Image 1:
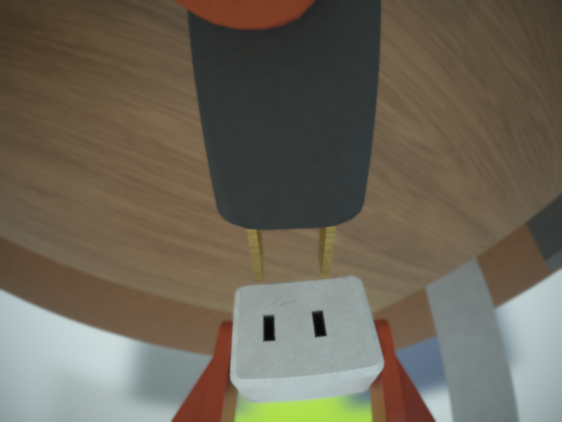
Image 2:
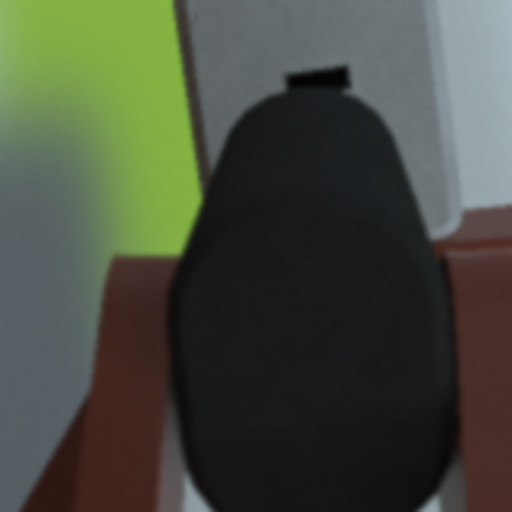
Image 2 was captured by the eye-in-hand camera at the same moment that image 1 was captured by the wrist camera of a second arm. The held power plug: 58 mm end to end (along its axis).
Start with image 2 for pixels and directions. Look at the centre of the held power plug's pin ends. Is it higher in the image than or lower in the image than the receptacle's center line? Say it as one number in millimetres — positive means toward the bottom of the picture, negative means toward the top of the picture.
-0.2
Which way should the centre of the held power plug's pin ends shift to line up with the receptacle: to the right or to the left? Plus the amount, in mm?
Right, 1.9 mm
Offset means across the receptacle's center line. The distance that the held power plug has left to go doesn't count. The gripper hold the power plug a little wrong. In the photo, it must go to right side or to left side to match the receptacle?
Right side
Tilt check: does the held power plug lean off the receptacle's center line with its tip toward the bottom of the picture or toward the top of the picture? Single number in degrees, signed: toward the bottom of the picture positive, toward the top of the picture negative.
1.9
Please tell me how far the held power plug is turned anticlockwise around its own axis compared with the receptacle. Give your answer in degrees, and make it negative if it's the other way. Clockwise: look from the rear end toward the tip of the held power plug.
-1.9
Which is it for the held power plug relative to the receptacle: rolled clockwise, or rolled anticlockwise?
Clockwise
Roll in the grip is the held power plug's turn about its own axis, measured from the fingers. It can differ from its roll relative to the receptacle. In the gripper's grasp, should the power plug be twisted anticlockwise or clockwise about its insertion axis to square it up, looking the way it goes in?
Clockwise
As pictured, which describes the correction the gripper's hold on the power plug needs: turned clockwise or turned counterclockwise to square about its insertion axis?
It needs to be turned clockwise.
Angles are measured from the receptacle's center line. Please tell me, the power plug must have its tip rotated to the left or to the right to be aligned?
To the left.
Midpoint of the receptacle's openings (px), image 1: (294, 325)
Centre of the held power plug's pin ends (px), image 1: (291, 269)
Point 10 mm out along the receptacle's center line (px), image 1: (292, 305)
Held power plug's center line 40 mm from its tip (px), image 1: (285, 46)
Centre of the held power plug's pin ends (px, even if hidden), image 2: (313, 173)
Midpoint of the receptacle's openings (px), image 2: (324, 132)
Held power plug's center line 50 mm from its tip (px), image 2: (313, 340)
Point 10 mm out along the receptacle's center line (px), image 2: (328, 151)
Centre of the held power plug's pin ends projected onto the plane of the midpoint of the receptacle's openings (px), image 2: (308, 131)
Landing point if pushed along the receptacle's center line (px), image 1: (295, 319)
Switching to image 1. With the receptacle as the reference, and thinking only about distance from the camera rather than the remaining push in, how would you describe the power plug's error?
Further from the camera than the target
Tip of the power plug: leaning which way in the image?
Left
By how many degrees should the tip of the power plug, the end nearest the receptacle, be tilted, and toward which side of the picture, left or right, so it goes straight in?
2.1° to the right
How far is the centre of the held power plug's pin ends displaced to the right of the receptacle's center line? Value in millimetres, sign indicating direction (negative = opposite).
0.4
